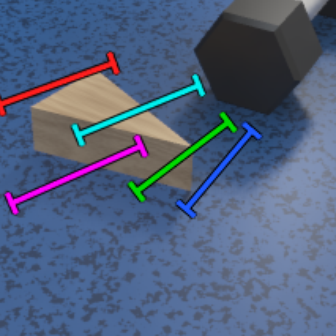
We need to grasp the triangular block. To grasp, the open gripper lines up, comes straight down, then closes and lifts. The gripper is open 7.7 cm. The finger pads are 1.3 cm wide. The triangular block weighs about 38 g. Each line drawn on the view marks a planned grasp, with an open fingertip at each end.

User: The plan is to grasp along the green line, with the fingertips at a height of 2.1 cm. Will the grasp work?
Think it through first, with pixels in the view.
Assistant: Open fingertips: (136, 191) and (228, 122)
Way in: clear.
The fingers overlap it by 0.7 cm from their tips.
Width at the pads: 0.6 cm
Once gripped, the pads press on it about 15° from head-on.
Weight: about 38 g
Center of mass: (105, 128), 5.3 cm horizontally from the middle of where it's gripped
The pads can hold that.
Answer: Yes
